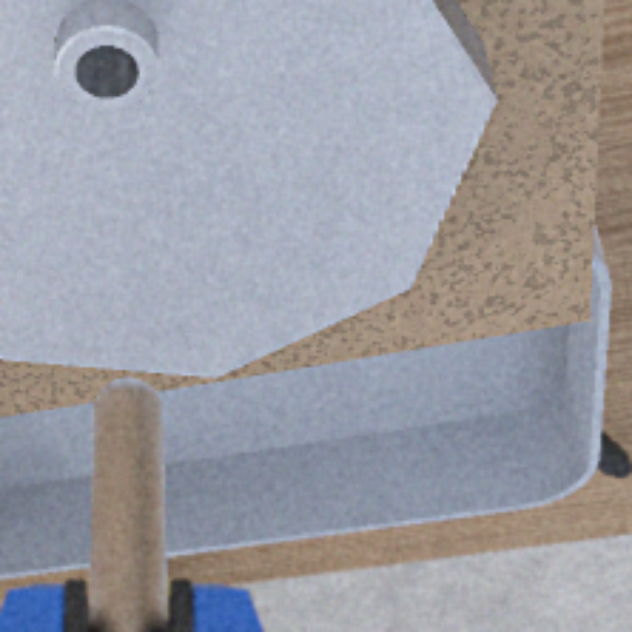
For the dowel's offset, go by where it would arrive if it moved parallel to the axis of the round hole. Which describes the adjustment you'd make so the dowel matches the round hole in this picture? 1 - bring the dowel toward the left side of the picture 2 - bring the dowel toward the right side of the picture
1
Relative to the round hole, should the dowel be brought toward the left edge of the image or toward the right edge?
It should be brought toward the left edge.
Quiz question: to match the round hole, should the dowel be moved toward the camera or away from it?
Toward it
